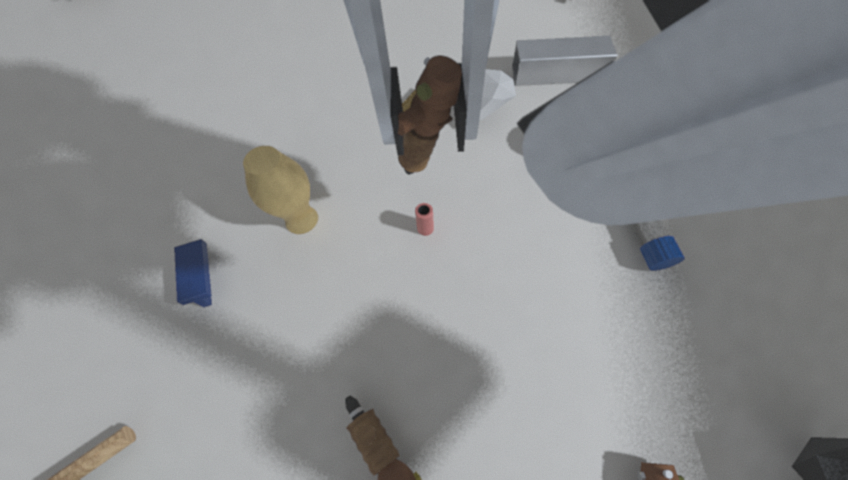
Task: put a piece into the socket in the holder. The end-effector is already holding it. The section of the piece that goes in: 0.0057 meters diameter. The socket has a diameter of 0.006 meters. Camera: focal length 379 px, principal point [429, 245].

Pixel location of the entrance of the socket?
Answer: [423, 210]
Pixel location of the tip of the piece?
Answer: [408, 172]
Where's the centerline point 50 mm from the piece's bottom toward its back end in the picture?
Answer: [437, 90]
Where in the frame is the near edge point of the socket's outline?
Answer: [424, 215]
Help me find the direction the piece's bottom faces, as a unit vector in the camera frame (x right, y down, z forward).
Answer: [-0.24, 0.37, 0.90]
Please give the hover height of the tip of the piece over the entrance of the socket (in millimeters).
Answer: 24 mm
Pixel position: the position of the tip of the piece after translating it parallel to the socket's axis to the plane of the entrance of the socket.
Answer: [412, 202]
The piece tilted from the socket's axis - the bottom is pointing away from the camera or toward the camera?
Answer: away
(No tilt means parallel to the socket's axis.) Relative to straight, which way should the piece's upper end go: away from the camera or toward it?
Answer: Its upper end should go away from the camera.
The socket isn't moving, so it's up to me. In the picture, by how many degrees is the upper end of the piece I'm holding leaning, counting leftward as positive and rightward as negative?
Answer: -16°
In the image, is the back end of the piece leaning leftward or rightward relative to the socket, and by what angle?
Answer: Rightward, 16°
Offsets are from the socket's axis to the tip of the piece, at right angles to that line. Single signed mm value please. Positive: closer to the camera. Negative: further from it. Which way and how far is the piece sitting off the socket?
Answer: -6
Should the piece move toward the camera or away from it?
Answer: toward
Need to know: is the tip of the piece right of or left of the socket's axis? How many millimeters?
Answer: left, 5 mm
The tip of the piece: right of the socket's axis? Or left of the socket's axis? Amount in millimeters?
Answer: left, 5 mm
